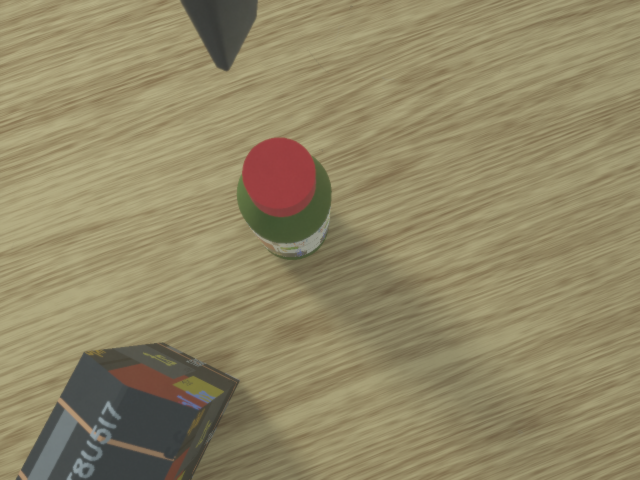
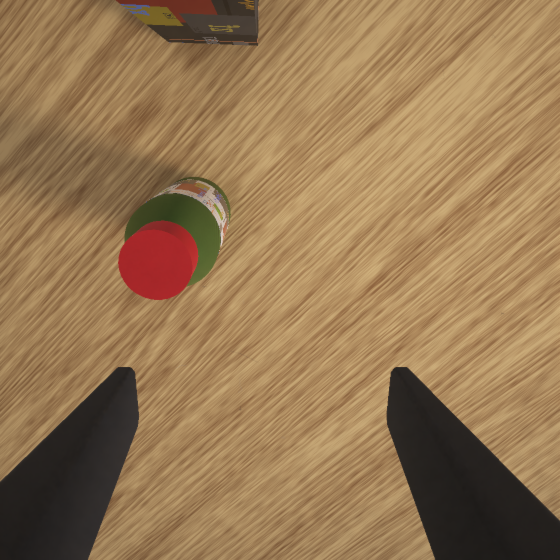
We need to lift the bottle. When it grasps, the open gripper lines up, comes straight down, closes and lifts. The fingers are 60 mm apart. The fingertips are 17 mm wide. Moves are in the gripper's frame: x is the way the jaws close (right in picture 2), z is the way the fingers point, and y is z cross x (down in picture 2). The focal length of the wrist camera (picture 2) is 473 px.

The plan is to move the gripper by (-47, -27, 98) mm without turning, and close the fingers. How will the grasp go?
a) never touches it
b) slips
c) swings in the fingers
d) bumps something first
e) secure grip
b

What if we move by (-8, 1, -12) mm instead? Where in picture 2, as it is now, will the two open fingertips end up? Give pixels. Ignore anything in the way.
(84, 429) and (365, 428)
